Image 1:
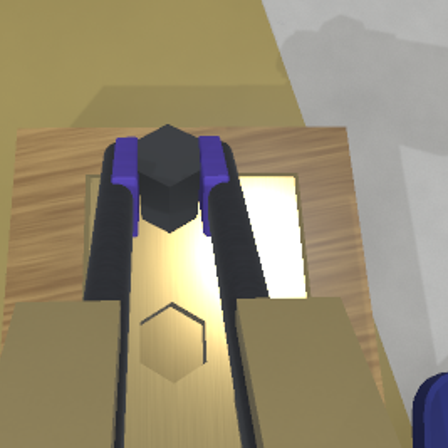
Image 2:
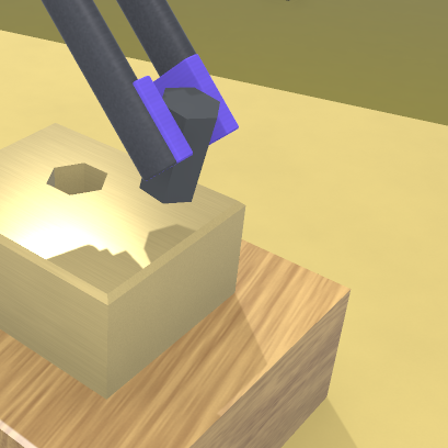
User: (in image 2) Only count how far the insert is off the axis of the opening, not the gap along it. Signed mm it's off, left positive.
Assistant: -30.5 mm

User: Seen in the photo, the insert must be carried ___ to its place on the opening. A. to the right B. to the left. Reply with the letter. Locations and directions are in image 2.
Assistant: B

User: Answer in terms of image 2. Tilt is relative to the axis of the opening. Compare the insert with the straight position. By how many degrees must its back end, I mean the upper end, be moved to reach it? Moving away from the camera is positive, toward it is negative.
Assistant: +5.0°

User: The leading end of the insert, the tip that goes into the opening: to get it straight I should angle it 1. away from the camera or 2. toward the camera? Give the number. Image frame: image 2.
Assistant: 2

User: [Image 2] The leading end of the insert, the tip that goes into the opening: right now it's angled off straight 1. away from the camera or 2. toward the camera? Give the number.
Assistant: 1

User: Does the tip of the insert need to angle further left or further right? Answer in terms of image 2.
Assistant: Further right

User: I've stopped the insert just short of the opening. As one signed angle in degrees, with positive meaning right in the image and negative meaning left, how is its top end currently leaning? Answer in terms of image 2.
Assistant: 9.6°

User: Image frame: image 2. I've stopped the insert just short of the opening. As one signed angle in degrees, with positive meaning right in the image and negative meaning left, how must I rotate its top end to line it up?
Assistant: -9.6°

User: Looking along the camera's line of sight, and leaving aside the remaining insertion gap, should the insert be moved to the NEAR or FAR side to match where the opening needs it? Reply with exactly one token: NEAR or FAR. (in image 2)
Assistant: FAR
